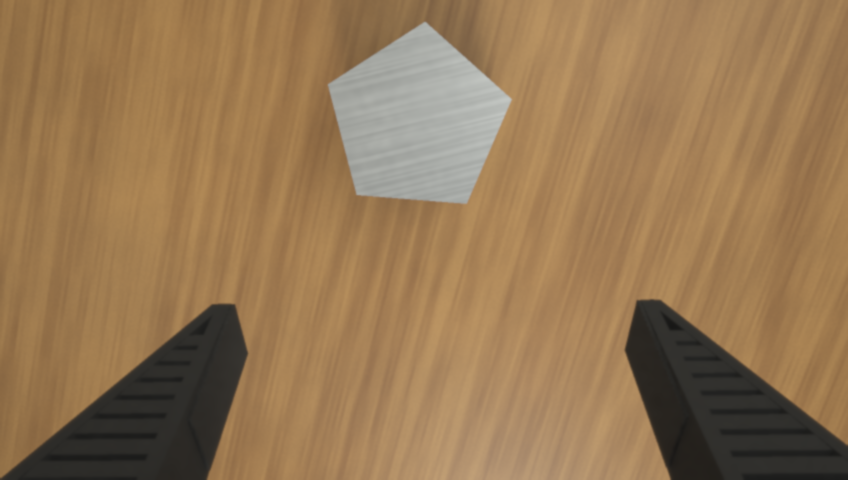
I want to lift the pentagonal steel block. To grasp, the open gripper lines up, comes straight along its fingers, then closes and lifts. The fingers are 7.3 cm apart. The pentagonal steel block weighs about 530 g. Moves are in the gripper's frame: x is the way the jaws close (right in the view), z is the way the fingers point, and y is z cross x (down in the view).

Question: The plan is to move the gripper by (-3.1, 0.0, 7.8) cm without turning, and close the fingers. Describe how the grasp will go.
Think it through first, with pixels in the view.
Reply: Open fingertips: (203, 143) and (452, 140)
Their height above the table: 3.1 cm
Way in: a finger hits the pentagonal steel block at (465, 185).
Answer: A finger hits the pentagonal steel block on the way in.
